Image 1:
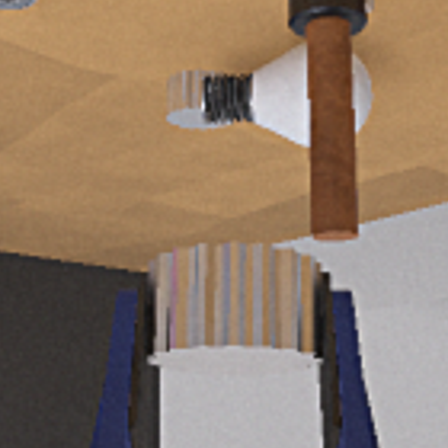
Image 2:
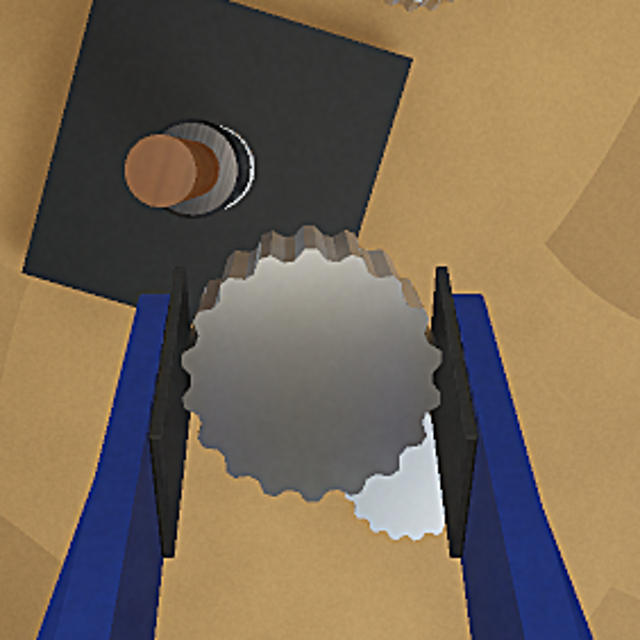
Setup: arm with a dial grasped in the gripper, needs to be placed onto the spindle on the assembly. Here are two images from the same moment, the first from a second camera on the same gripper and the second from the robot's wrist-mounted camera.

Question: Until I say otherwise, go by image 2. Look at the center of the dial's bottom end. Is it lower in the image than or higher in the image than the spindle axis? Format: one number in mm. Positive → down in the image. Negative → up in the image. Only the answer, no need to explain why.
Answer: 17.9
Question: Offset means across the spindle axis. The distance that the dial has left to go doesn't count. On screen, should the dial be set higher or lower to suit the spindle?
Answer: higher
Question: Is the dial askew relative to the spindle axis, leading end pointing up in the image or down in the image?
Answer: up
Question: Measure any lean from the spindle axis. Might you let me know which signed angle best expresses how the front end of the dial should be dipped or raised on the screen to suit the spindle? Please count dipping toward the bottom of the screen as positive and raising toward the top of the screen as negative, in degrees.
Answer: +6°
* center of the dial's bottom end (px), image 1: (235, 267)
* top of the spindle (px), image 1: (335, 236)
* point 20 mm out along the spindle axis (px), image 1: (337, 357)
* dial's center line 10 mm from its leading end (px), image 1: (234, 334)
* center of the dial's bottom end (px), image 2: (309, 341)
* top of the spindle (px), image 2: (160, 171)
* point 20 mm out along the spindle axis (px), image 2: (135, 172)
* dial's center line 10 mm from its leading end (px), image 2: (311, 367)
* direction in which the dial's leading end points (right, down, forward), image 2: [-0.01, -0.28, 0.96]
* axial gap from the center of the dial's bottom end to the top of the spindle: 8.1 mm
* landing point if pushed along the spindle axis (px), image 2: (309, 330)
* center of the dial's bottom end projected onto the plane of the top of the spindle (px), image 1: (235, 213)
